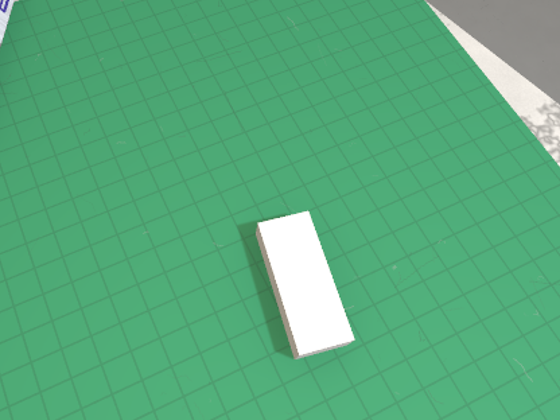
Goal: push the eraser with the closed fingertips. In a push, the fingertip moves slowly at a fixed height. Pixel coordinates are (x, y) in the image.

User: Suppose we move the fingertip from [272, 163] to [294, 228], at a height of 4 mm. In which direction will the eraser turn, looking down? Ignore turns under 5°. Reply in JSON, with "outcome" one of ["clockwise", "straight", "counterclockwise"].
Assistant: {"outcome": "straight"}
